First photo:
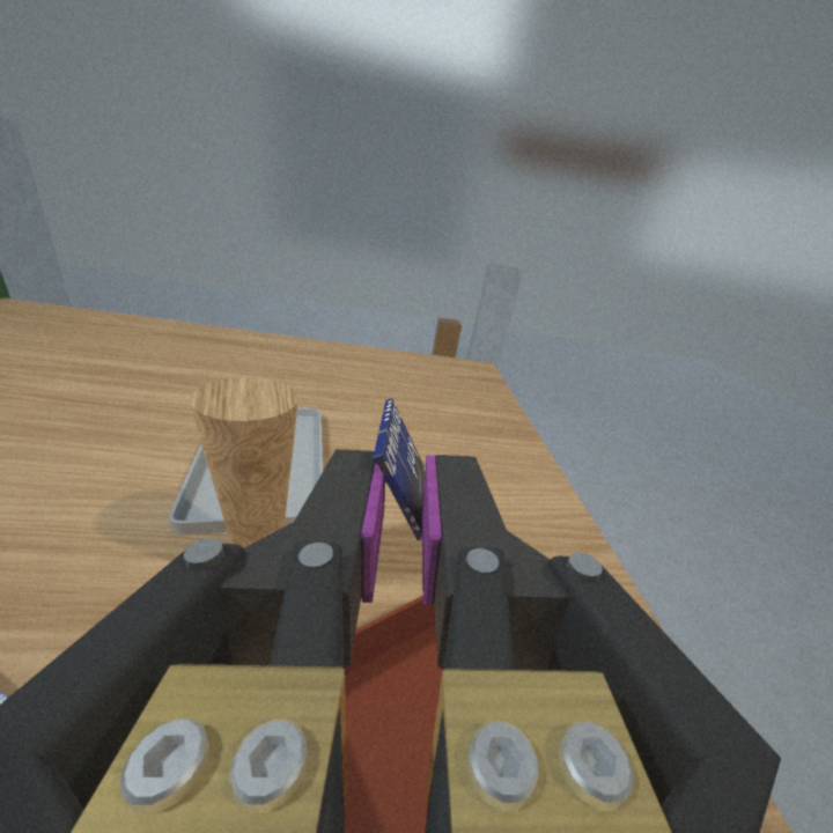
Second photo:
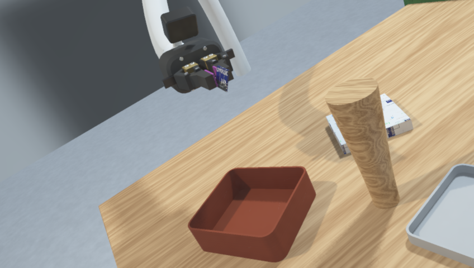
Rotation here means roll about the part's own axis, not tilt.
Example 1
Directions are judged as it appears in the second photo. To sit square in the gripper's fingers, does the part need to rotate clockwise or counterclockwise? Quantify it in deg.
26° counterclockwise

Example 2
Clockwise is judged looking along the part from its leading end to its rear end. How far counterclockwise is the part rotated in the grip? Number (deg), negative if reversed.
-26

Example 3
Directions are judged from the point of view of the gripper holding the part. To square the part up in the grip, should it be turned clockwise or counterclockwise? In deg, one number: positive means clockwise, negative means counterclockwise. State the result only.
26
